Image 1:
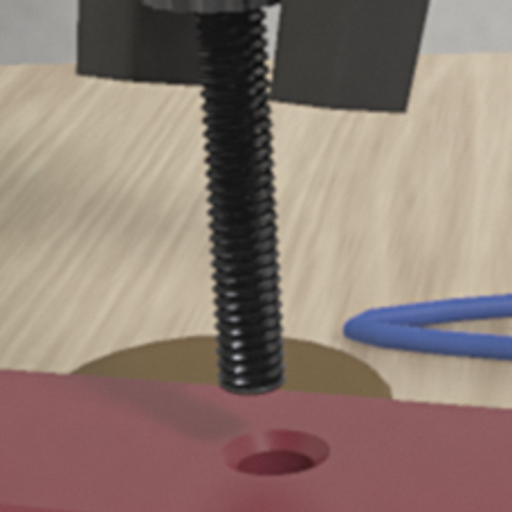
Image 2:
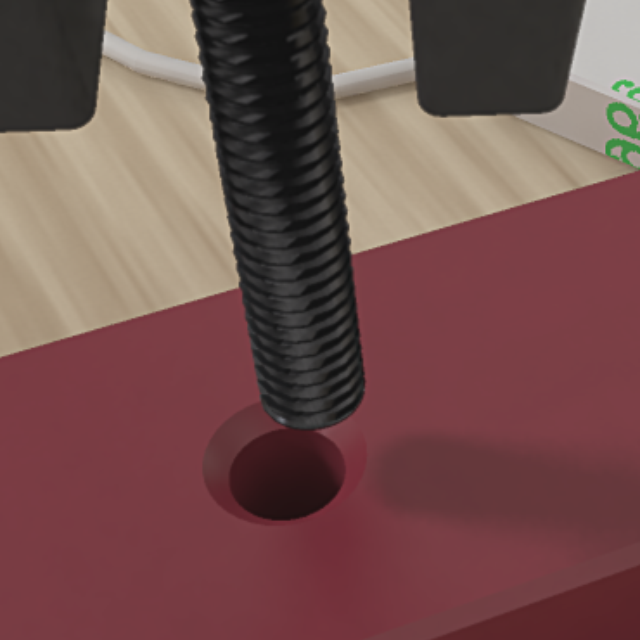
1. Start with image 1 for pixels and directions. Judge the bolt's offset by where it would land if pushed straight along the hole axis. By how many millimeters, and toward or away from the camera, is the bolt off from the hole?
2.0 mm away from the camera.
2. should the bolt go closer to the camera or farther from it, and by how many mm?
closer to the camera, 2.0 mm
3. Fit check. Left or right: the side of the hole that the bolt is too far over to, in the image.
Left
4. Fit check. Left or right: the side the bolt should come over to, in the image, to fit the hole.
Right
